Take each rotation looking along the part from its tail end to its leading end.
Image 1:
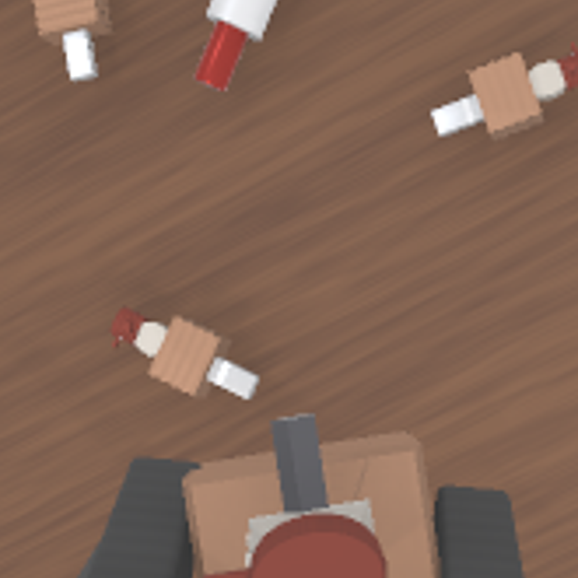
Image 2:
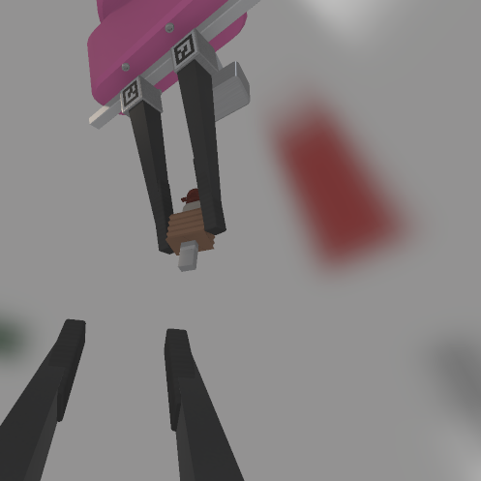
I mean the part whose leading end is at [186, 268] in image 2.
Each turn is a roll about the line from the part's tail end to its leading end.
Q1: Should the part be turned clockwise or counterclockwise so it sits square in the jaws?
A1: Clockwise
